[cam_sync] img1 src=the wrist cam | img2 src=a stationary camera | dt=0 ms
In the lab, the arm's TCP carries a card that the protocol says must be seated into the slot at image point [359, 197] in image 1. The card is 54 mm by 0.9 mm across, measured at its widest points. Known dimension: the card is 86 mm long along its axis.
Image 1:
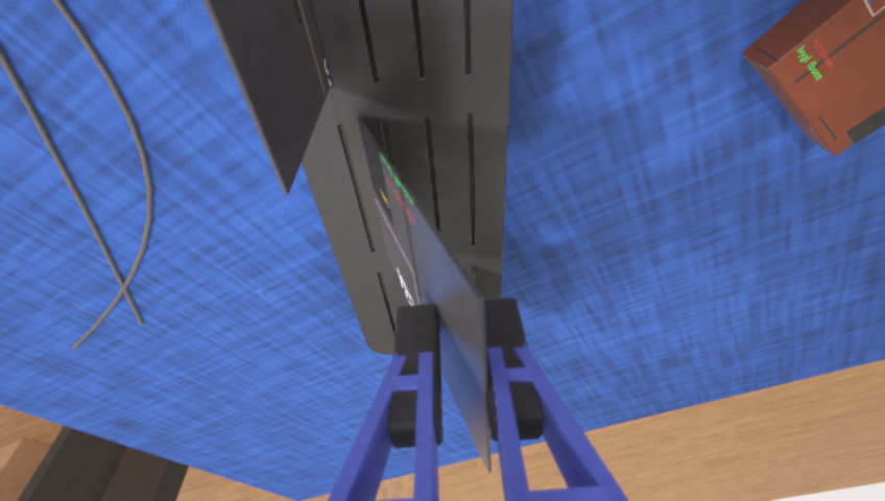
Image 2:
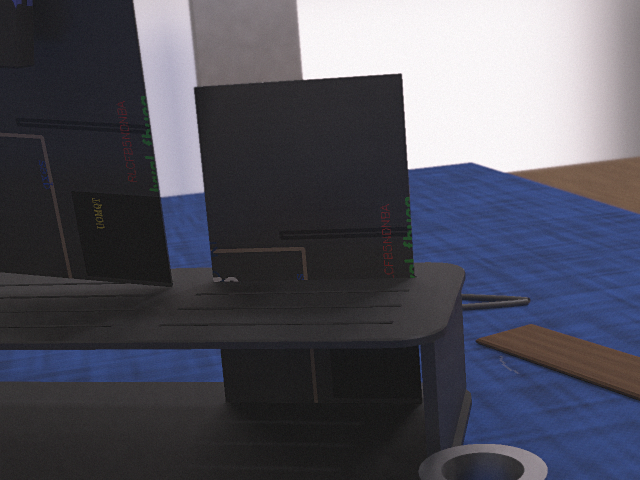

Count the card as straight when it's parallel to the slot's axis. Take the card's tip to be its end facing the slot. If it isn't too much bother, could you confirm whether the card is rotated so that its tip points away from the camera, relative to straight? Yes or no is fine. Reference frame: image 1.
Yes

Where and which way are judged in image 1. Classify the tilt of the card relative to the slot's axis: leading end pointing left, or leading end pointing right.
left

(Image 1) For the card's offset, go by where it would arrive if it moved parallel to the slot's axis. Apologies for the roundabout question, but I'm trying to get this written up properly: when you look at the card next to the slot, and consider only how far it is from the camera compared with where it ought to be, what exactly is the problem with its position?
It's too close to the camera

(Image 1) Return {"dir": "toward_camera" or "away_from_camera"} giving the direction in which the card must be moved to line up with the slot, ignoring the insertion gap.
{"dir": "away_from_camera"}

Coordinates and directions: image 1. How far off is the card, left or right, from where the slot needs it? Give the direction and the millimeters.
5 mm right

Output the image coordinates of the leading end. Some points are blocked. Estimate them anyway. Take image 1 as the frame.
x=375, y=194

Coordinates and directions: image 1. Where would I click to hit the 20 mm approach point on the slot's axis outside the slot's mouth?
x=352, y=235

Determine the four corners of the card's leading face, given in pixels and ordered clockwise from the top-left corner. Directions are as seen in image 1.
x=357, y=120, x=360, y=120, x=389, y=252, x=387, y=253

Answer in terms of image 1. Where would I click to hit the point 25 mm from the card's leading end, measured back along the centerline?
x=395, y=232

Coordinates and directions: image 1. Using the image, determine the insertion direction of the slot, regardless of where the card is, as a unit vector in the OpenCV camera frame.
[-0.04, -0.70, 0.72]

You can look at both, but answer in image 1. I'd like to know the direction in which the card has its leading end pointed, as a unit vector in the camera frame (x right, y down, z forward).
[-0.36, -0.55, 0.76]

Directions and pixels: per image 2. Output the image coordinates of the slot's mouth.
x=78, y=283

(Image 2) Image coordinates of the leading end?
x=76, y=278

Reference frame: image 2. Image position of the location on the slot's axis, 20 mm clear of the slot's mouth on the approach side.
x=69, y=212

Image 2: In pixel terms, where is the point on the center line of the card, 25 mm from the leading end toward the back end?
x=60, y=198

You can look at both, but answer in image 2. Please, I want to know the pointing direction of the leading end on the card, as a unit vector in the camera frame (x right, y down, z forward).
[0.04, 0.84, 0.54]

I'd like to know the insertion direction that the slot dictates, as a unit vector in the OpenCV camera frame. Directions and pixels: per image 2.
[0.08, 0.98, 0.21]

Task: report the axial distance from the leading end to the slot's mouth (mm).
3

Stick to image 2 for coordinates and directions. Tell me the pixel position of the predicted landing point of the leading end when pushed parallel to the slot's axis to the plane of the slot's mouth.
x=78, y=289

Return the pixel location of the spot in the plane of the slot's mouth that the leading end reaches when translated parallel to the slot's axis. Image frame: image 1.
x=375, y=188

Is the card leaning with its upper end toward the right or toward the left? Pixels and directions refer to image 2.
Its upper end is leaning toward the left.

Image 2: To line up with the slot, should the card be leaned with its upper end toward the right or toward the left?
Its upper end should be leaned toward the right.
